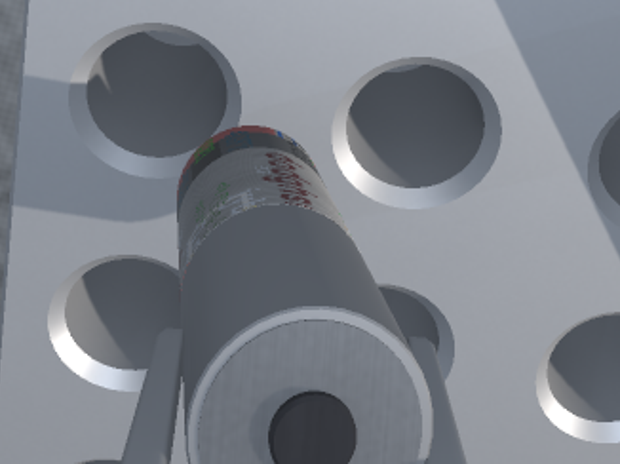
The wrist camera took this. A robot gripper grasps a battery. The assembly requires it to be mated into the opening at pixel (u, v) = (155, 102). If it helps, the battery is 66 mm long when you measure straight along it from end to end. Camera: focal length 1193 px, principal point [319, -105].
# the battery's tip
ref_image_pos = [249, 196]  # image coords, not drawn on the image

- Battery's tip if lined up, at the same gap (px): [147, 134]
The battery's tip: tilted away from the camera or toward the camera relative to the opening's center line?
Away
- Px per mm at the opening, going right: 7.7
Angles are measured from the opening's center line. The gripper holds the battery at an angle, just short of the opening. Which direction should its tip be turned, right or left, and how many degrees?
Right, 4 degrees
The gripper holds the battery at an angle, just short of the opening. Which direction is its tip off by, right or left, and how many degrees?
Left, 4 degrees
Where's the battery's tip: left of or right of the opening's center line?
Right
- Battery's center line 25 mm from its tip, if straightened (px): [239, 323]
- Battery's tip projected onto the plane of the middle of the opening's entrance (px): [251, 161]
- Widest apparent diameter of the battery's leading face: 146 px
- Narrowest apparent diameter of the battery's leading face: 140 px
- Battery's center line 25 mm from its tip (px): [265, 258]
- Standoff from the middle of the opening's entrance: 9 mm
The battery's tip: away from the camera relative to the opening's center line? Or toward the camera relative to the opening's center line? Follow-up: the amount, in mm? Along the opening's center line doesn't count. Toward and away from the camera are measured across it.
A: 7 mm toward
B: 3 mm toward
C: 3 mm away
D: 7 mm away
D
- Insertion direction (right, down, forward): [-0.02, -0.30, 0.95]
